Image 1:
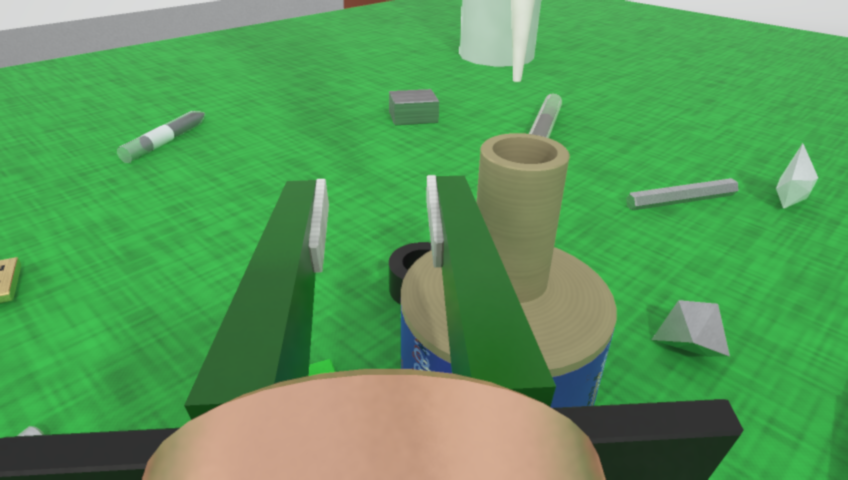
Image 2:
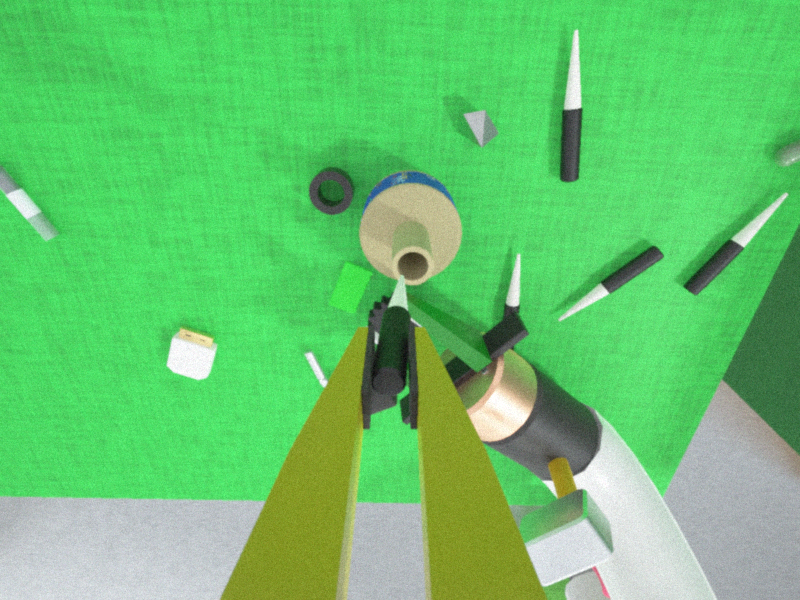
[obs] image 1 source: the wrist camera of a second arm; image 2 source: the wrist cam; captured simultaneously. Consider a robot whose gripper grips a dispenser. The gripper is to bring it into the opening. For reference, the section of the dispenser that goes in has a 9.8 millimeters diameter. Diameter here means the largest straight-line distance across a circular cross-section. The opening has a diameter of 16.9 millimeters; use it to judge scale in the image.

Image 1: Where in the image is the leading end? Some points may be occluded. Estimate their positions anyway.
[517, 80]
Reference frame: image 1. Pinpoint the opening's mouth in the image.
[524, 150]
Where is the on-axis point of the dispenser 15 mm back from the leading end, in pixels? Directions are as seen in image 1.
[521, 17]
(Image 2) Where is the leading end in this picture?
[402, 276]
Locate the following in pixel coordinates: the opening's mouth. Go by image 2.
[412, 266]
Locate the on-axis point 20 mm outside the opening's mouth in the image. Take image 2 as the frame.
[413, 282]
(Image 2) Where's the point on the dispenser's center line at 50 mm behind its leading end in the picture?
[395, 328]
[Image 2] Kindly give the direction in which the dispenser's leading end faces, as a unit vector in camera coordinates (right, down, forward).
[0.06, -0.47, 0.88]
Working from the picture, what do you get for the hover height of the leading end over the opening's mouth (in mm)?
17 mm
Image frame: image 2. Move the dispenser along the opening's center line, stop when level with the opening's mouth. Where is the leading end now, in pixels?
[401, 263]
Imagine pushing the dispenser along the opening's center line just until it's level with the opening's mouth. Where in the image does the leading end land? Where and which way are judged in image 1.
[510, 141]
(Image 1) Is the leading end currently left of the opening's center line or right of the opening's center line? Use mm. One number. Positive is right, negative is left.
-4
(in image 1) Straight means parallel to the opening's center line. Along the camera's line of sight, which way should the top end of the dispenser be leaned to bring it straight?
Toward the camera
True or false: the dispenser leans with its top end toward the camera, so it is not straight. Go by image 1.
False
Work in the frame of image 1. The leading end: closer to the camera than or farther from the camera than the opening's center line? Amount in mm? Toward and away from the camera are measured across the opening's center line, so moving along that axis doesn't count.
Farther, 5 mm
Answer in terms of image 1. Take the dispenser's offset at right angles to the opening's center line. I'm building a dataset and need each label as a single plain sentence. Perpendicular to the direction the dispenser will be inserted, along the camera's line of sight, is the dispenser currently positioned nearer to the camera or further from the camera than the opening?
It is positioned further from the camera.
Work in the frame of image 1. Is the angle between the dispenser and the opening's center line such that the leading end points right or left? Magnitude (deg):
Right, 2°
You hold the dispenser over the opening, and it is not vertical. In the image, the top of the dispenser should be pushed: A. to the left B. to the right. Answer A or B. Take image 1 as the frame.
B
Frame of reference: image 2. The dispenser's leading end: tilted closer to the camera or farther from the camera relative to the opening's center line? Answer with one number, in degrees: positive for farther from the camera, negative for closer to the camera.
2
